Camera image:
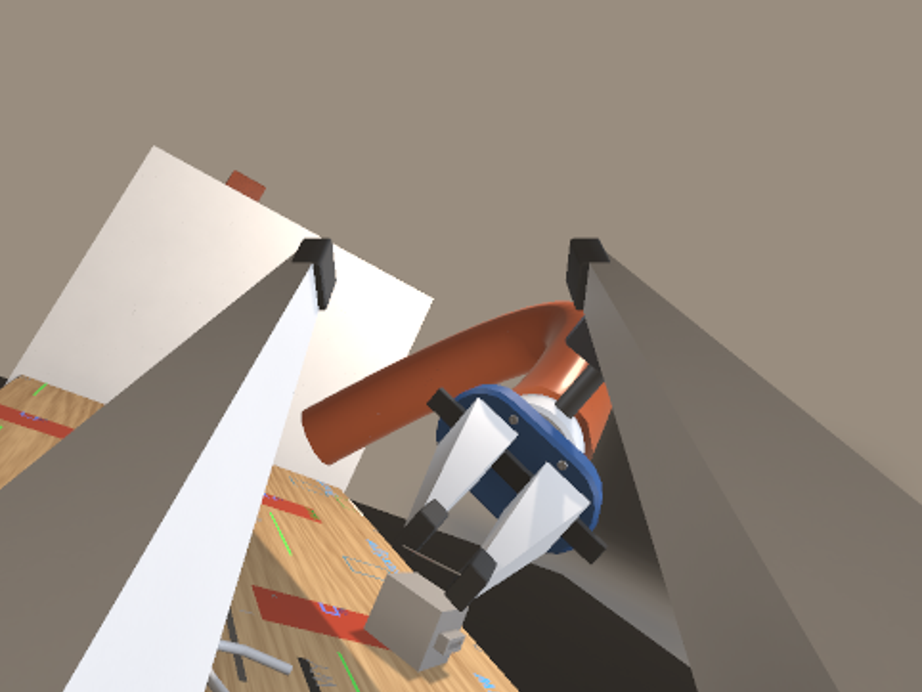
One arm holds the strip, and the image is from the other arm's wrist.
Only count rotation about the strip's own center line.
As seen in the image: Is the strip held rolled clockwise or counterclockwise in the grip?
counterclockwise

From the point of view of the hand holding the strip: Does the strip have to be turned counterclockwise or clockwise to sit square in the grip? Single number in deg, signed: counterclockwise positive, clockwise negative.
+19

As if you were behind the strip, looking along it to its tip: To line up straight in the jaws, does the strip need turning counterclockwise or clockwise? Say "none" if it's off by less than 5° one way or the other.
counterclockwise

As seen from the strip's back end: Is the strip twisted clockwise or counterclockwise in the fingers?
clockwise
